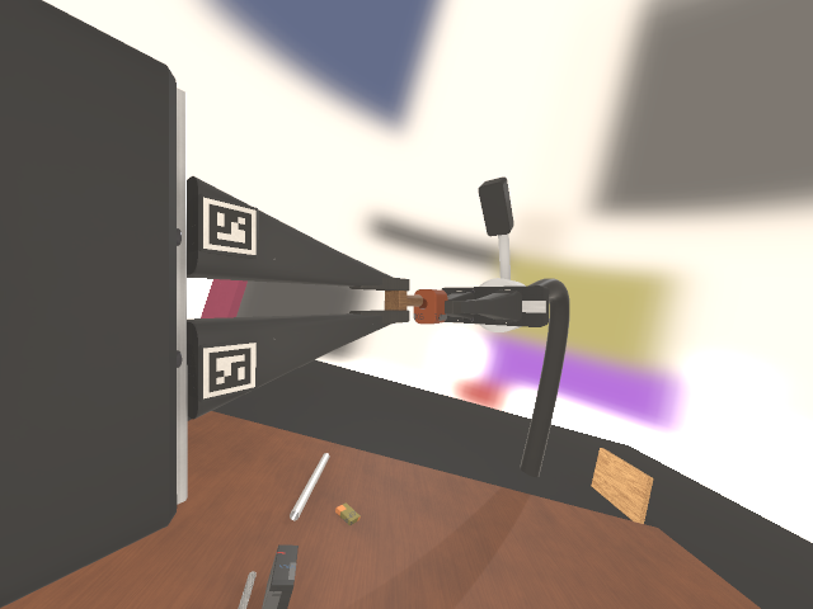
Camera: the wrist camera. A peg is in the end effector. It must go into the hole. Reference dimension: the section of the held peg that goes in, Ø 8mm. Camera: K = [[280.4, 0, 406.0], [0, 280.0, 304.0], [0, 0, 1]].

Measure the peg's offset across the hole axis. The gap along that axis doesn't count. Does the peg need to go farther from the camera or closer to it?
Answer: Farther from the camera, by 6.1 mm.
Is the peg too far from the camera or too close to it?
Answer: Too close to the camera, by 6.1 mm.
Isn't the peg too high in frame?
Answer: Yes
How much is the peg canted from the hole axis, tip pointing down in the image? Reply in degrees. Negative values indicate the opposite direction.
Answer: 0
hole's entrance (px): (422, 303)
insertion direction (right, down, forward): [0.58, -0.01, 0.81]
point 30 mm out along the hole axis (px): (399, 304)
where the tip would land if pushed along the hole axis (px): (429, 300)
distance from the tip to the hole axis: 6.5 mm
